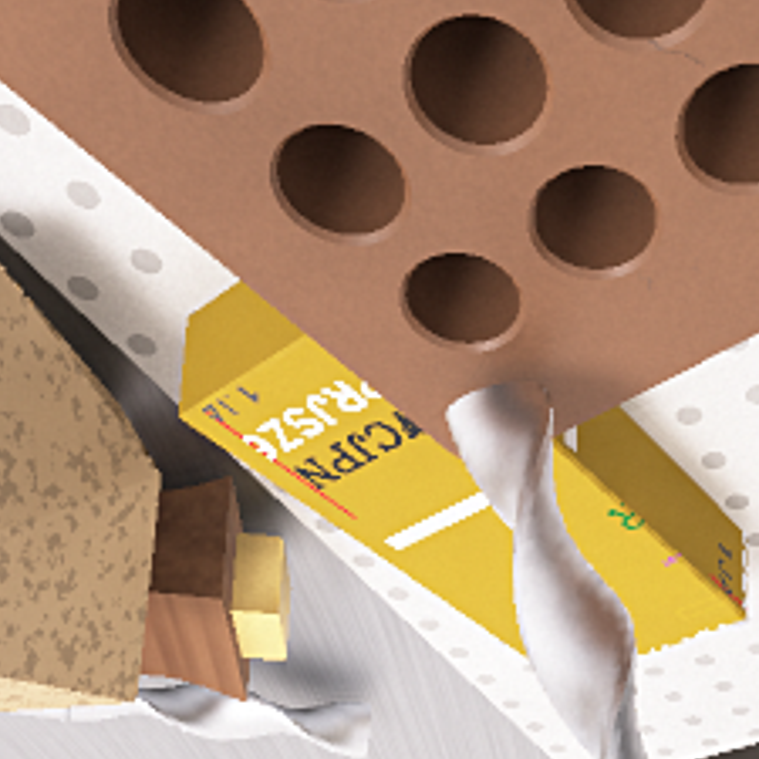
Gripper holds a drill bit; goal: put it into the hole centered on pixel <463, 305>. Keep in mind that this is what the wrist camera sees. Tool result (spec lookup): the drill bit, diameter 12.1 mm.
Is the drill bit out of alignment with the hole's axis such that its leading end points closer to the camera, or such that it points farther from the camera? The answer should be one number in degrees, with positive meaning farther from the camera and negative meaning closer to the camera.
4

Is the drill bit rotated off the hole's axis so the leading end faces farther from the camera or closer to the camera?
Farther

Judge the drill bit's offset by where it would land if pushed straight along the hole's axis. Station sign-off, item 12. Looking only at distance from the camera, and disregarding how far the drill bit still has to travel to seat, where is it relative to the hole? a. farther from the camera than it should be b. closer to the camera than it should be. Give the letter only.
a

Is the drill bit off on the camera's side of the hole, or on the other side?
the other side

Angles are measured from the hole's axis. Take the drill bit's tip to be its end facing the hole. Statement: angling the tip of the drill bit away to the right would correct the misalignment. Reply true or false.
true

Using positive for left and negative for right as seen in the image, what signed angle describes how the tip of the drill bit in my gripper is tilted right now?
18°

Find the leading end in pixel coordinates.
[496, 402]

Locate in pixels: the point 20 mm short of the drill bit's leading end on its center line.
[547, 546]

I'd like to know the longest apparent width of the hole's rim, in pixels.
116

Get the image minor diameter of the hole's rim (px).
88

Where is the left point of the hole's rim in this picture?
[405, 299]

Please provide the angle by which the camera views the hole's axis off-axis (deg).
47

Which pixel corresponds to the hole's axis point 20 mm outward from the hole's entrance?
[456, 466]

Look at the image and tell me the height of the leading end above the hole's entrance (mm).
4

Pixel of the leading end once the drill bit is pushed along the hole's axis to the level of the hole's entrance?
[497, 374]

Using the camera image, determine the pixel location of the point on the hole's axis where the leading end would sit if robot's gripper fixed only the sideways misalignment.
[461, 334]
